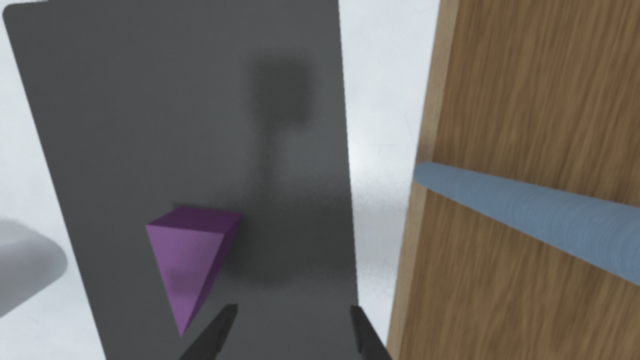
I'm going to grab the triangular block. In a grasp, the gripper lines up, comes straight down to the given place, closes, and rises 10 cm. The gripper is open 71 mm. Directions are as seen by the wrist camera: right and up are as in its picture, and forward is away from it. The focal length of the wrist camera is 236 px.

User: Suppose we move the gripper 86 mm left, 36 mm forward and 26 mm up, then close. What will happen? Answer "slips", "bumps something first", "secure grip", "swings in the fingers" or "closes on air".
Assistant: secure grip
